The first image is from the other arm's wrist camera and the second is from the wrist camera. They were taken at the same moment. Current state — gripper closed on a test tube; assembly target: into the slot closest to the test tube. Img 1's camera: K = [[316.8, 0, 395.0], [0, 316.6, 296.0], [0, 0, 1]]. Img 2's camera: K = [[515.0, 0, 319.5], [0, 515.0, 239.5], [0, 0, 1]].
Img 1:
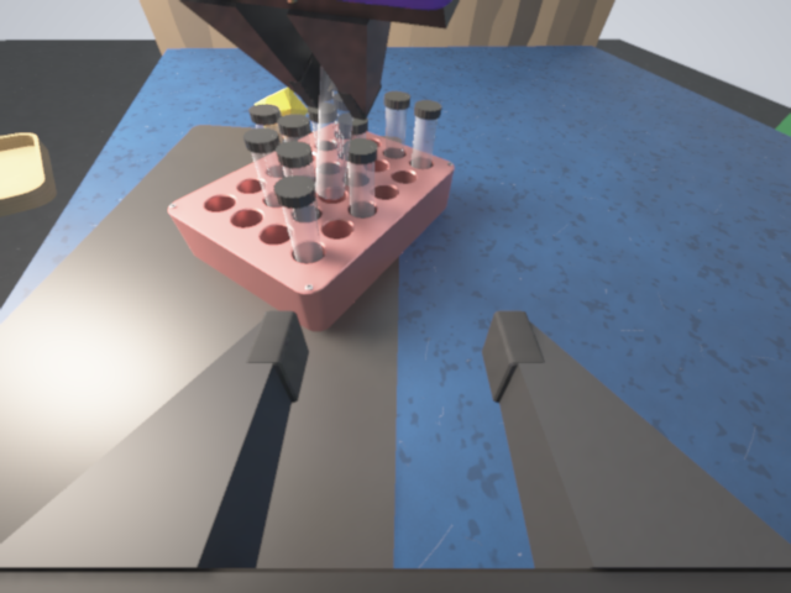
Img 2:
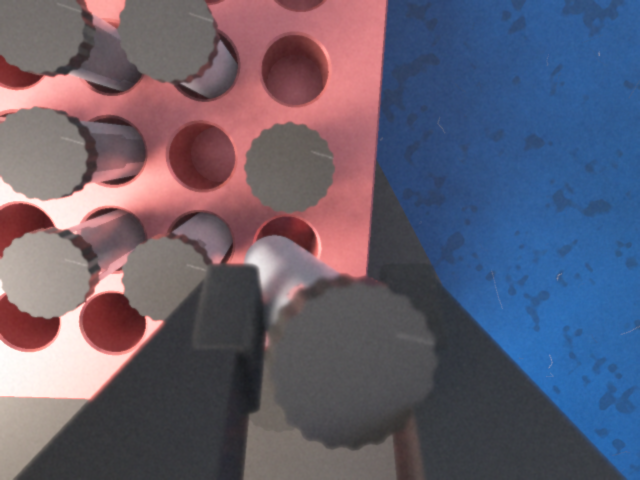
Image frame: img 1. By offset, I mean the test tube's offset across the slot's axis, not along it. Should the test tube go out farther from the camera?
No

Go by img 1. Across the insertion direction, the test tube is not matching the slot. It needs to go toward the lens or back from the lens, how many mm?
Toward the lens, 2 mm.

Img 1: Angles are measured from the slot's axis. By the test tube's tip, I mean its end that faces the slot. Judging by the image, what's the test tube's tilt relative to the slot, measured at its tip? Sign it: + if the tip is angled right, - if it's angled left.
-9.9°

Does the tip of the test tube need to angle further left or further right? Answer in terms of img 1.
Further right

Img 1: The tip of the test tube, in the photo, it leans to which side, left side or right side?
left

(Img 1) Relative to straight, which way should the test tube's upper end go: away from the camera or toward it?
Its upper end should go away from the camera.

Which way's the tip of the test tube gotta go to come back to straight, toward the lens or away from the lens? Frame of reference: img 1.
Toward

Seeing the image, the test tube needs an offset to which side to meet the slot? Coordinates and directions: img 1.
The right

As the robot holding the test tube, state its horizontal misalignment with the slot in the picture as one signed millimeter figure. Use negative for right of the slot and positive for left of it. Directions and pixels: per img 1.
+2 mm

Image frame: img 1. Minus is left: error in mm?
-2 mm
